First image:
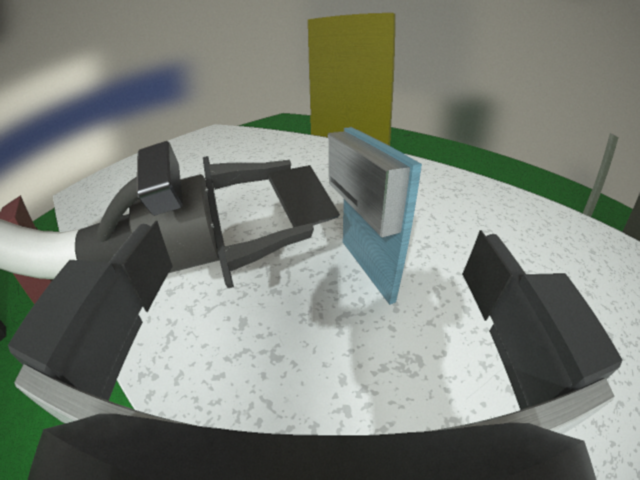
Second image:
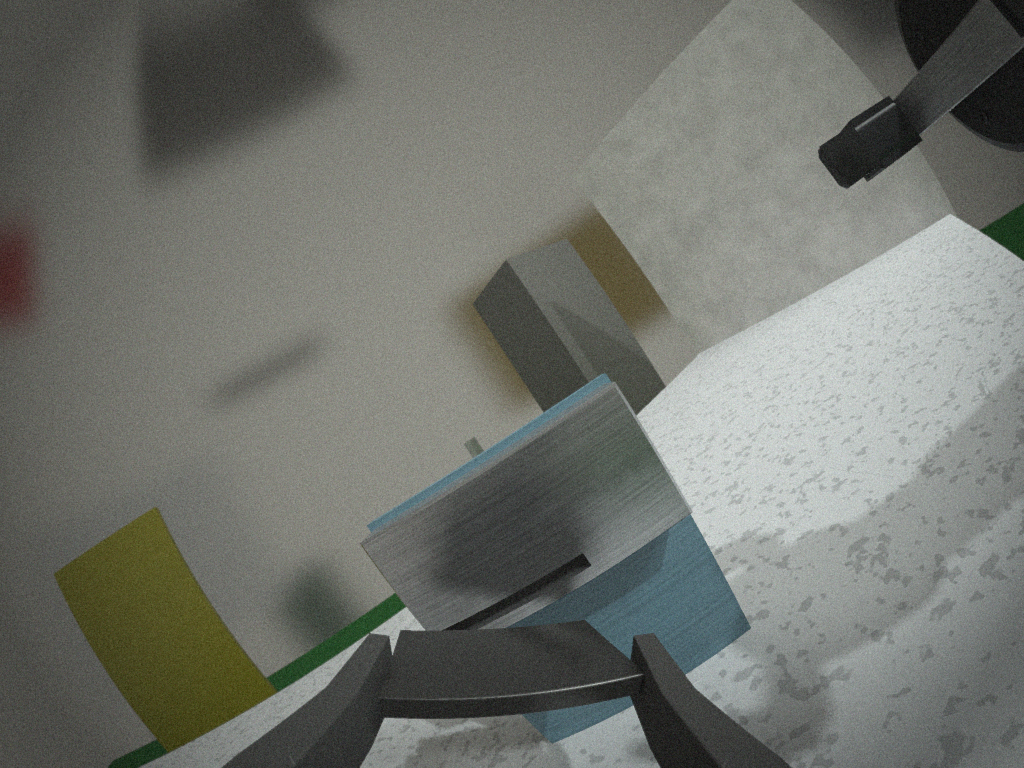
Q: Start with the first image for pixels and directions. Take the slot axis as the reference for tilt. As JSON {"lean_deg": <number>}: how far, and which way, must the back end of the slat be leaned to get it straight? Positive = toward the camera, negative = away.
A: {"lean_deg": -15.2}
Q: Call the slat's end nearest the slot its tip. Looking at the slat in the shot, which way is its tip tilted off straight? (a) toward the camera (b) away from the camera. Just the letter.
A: b
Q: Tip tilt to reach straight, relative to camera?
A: 15.2° toward the camera.
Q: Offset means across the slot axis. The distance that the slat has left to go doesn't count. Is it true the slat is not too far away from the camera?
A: No
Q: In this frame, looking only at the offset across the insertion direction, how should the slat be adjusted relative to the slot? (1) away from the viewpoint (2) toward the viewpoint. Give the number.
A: 2
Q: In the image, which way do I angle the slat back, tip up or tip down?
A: Tip down
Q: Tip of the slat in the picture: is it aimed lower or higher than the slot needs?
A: higher
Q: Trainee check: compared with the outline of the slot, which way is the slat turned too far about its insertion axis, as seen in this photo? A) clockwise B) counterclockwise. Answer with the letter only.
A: A
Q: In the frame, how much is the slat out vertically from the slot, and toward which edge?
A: 3 mm, toward the top edge
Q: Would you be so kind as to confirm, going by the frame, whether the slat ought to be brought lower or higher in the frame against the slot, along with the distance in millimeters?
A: Lower, 3 mm
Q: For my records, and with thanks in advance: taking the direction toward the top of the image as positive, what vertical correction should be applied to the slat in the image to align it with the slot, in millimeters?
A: -3 mm
